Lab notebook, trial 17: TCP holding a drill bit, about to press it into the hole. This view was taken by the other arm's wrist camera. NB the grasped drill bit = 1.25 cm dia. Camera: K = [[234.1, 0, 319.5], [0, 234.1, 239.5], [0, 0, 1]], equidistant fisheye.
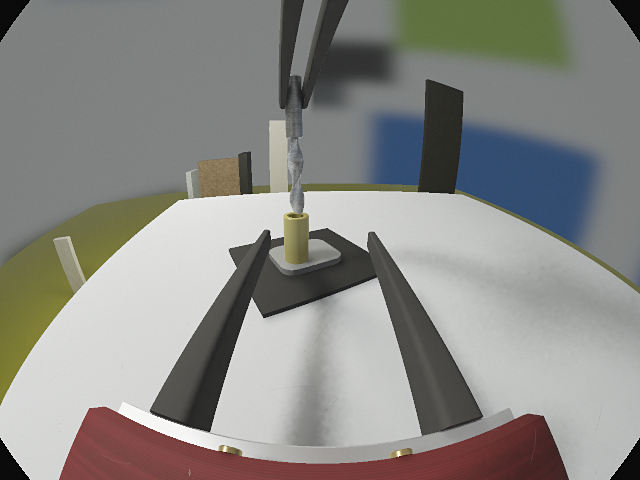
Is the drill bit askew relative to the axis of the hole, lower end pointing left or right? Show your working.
Lower end at (297, 211)
50 mm back along its center line: (294, 150)
If it were straight, that would be at (297, 150)
The difference has a component of 2.7 px left
At about 1.31 px/mm, that's 2.7 / 1.31 = 2.1 mm
Its rear end leans asin(2.1 / 50) = 2° that way, so its lower end points right
Final answer: right

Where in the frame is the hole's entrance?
(295, 215)

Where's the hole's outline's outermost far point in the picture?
(295, 212)

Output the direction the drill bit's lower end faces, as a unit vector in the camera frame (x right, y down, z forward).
[0.01, 0.88, 0.48]

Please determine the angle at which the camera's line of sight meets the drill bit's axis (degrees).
69

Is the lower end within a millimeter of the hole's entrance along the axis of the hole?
no

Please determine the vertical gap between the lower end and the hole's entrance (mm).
3.4

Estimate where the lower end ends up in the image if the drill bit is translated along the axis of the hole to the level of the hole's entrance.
(297, 215)
